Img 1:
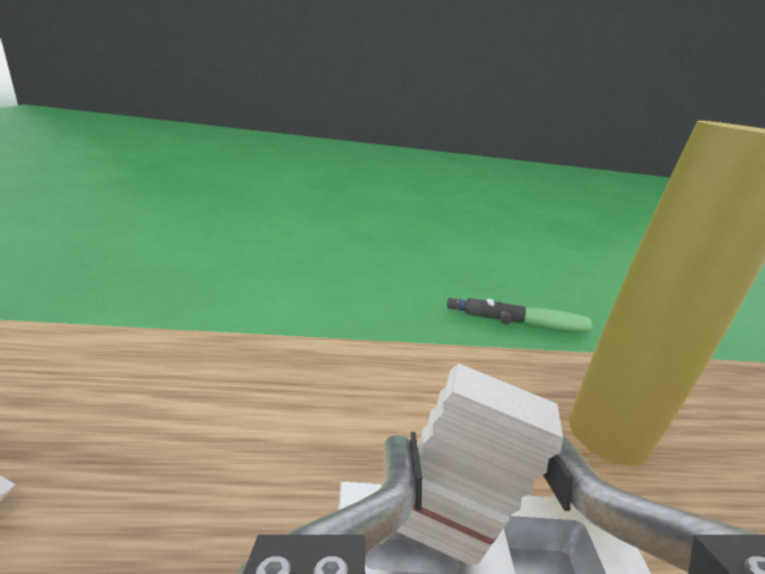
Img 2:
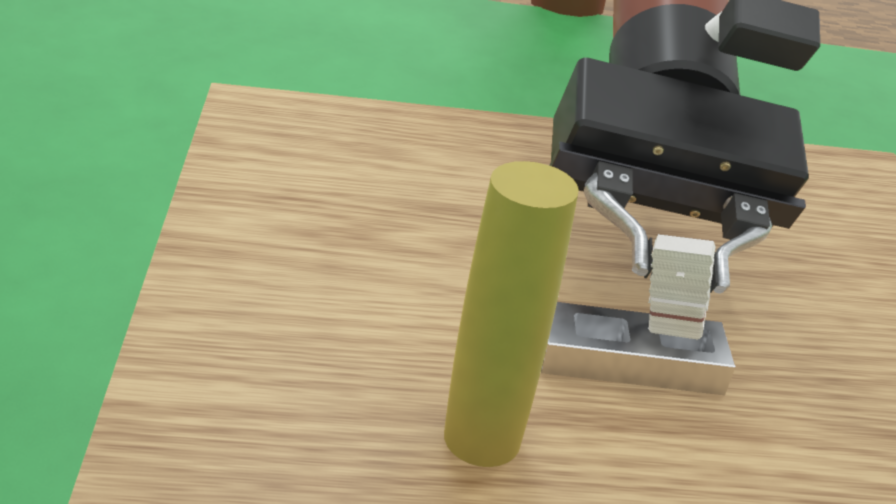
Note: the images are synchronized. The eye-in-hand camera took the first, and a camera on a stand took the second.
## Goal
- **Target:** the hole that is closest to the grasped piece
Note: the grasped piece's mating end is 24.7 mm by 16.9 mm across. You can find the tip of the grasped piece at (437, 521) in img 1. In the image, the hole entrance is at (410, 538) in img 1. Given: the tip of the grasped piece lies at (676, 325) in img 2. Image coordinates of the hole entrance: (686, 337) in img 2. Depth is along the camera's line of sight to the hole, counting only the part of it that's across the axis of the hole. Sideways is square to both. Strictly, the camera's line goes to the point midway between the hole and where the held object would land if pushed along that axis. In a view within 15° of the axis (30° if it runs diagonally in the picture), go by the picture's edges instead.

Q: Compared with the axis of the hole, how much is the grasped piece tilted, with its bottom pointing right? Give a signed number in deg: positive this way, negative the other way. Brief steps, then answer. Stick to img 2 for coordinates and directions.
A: Bottom at (676, 325)
30 mm back along its center line: (681, 274)
If it were straight, that would be at (693, 274)
The difference has a component of 11.3 px left
At about 2.24 px/mm, that's 11.3 / 2.24 = 5.0 mm
Its upper end leans asin(5.0 / 30) = 10° that way, so its bottom points right
=> 10
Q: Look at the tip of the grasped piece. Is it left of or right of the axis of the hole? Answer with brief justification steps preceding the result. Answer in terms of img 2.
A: Bottom at (676, 325), hole at (686, 337)
Gap along the axis ≈ 7.1 mm
Pushed straight in, it lands at (673, 337)
Its miss has a component of 12.5 px left
Scale that way ≈ 2.15 px/mm
Offset = 12.5 / 2.15 = 5.8 mm
=> left
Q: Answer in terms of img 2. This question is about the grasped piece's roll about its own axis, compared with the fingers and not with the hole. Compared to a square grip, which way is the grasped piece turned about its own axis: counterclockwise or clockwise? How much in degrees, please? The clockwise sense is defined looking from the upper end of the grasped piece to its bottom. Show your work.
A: Across its bottom, its midline runs from (651, 322) to (702, 329)
Square in the fingers, that would run from (651, 326) to (701, 325)
So it's rolled about 15° clockwise
=> clockwise, 15°
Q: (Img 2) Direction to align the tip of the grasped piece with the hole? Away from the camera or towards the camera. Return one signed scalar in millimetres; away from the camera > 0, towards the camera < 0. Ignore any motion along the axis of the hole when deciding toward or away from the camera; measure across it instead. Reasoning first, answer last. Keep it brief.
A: Img 2: bottom at (676, 325), hole at (686, 337)
Img 1: bottom at (437, 521), hole at (410, 538)
Let g be the gap along the axis, d the offset away from img 2's camera, and s the offset to the right in img 2
s ≈ -5.8 mm
In img 2 it looks 4.1 mm out along the axis: 0.81 g + 0.58 d = 4.1
In img 1 it looks 5.9 mm out along the axis: 0.55 g - 0.83 d + 0.05 s = 5.9
Solving: g = 7.1 mm, d = -2.8 mm
=> 2.8
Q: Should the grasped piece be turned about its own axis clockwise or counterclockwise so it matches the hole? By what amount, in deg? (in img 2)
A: counterclockwise, 15°
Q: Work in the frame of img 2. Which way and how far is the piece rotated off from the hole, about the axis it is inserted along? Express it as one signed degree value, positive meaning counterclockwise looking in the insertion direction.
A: -15°
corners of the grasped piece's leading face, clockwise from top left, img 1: (403, 480), (479, 514), (475, 567), (390, 528)
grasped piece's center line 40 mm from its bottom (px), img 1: (496, 417)
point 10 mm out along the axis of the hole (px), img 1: (415, 515)
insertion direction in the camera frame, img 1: [-0.11, 0.88, 0.46]
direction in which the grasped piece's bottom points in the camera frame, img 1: [-0.29, 0.85, 0.44]
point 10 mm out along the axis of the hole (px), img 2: (691, 321)
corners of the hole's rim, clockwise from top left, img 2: (656, 322), (709, 329), (716, 353), (661, 346)
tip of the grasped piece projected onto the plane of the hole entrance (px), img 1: (433, 537)
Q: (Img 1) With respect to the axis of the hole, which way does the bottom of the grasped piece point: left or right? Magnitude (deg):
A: left, 10°
